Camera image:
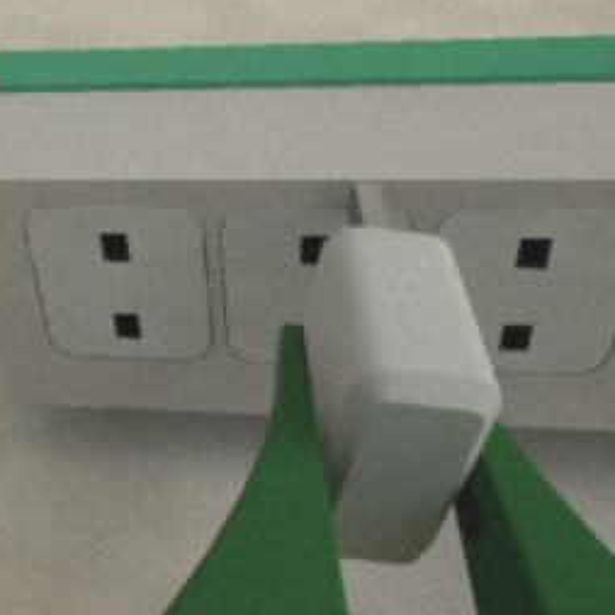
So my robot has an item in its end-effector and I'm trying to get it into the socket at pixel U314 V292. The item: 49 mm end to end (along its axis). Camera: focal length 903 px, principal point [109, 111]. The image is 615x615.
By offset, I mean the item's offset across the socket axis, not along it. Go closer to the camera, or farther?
Farther.
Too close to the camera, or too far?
Too close.
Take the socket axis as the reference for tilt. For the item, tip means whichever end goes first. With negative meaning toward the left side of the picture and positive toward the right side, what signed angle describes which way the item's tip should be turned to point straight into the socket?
+4°
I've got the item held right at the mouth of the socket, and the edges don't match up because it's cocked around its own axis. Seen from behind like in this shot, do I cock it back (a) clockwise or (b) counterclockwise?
b
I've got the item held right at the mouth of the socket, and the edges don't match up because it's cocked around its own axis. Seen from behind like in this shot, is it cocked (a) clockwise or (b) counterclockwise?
a
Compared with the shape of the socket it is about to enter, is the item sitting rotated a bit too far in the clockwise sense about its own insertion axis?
Yes
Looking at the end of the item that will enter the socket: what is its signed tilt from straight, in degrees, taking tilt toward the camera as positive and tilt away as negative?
-2°
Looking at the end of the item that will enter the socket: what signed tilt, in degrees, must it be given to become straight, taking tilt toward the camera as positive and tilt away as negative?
2°
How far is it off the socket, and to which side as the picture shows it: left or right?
6.2 mm to the right
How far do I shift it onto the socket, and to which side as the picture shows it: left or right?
6.2 mm to the left
